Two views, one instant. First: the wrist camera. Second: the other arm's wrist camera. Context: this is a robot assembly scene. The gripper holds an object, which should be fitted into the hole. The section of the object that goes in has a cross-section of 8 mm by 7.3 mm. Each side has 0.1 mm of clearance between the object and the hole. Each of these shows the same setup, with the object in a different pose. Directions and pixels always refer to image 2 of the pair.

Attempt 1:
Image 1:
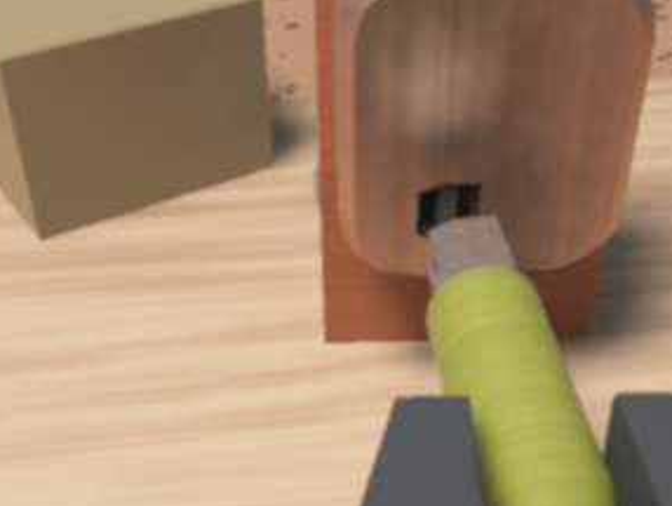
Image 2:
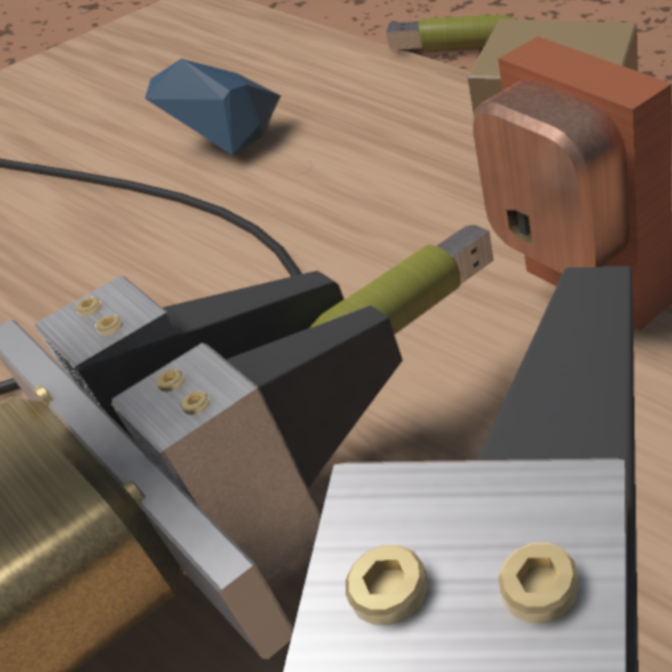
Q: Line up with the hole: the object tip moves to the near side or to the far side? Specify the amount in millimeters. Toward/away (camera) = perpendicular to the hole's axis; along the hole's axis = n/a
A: 2.1 mm to the far side
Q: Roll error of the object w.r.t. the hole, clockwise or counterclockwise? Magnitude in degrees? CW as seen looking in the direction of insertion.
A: 2.0° counterclockwise
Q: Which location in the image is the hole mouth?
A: [519, 224]
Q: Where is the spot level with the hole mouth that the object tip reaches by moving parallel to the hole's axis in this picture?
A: [517, 214]

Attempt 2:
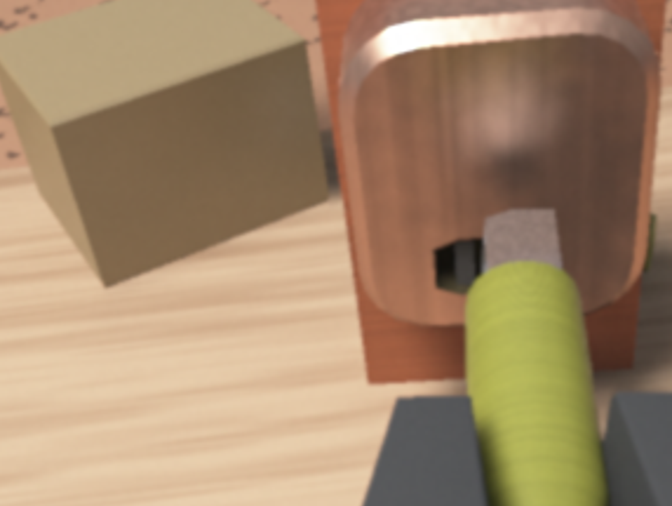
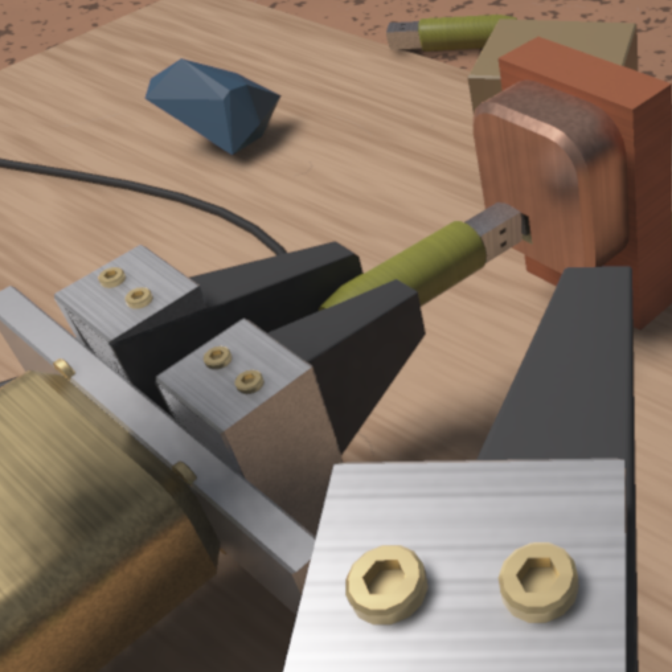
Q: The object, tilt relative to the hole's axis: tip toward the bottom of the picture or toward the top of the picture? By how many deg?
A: 2.6° down
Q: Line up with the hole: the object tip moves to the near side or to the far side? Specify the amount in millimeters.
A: 10.0 mm to the far side
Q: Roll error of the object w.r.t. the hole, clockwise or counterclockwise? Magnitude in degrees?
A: 4.2° clockwise
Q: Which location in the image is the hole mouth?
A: [519, 224]
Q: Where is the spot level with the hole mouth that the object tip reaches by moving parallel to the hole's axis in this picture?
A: [533, 203]

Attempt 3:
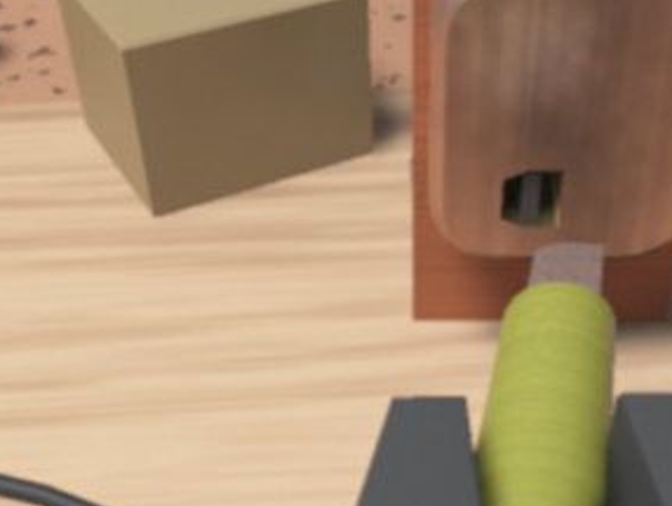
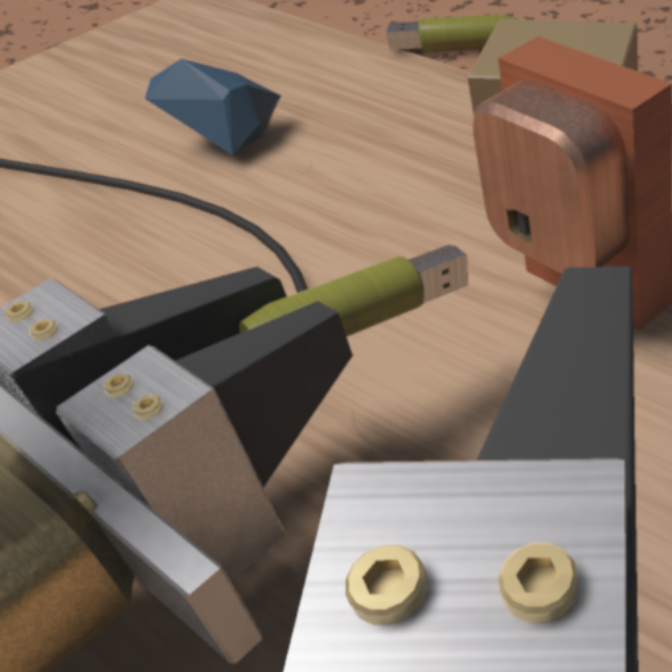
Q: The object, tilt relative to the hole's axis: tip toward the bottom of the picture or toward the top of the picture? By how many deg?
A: 11.9° down
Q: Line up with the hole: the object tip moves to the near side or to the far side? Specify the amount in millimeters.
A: 4.0 mm to the far side
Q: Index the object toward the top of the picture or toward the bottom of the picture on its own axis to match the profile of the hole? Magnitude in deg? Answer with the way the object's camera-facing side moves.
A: 0.0°
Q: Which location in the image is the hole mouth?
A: [519, 224]
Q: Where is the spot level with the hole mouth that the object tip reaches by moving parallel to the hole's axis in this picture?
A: [524, 216]

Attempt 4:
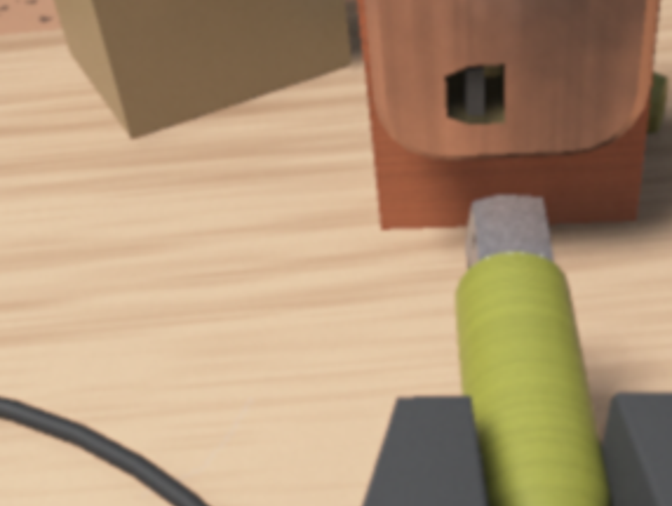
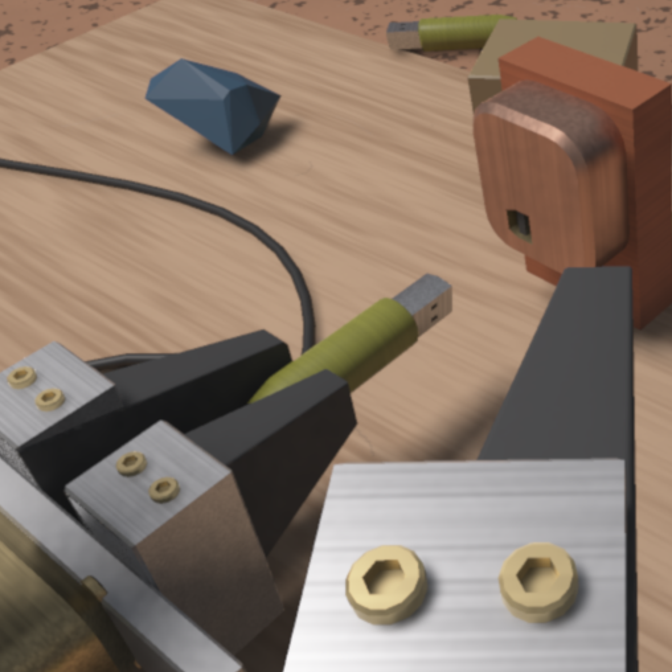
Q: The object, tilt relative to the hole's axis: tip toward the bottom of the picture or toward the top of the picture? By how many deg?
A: 1.4° up
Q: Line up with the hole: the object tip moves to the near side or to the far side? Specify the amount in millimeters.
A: 2.0 mm to the far side
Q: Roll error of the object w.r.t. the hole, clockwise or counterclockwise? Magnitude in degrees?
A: 10.0° clockwise
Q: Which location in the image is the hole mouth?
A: [519, 224]
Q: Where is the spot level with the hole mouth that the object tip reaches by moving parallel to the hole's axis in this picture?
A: [527, 228]

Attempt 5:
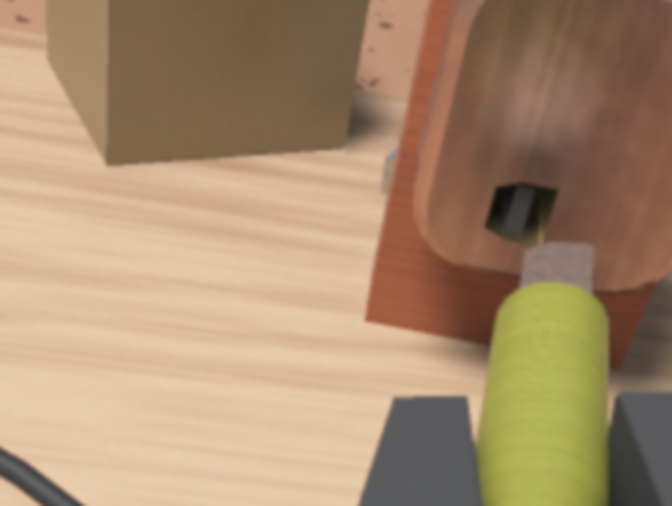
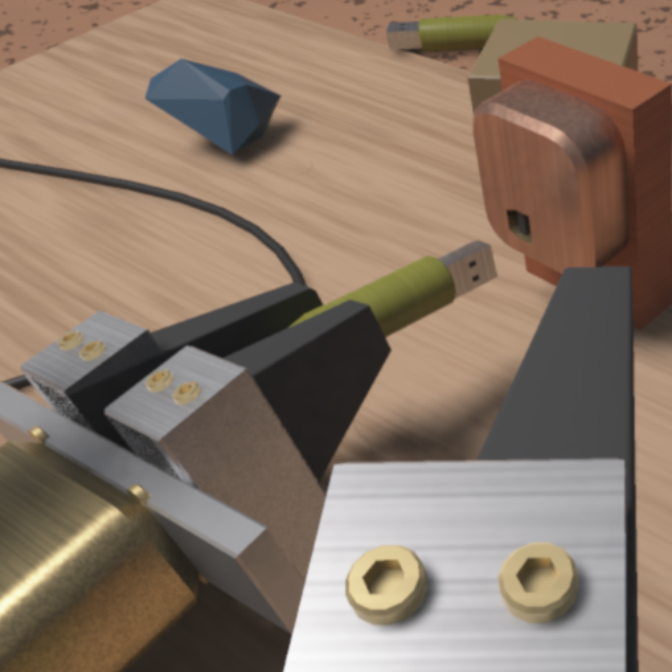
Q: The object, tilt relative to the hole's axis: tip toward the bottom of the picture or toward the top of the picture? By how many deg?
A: 7.4° down
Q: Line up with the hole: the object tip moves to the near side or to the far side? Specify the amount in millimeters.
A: 3.5 mm to the far side
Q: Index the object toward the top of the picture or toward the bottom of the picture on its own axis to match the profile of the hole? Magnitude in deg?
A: 11.5° down
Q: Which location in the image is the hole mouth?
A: [519, 224]
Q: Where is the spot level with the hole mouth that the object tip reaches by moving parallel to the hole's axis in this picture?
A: [529, 225]
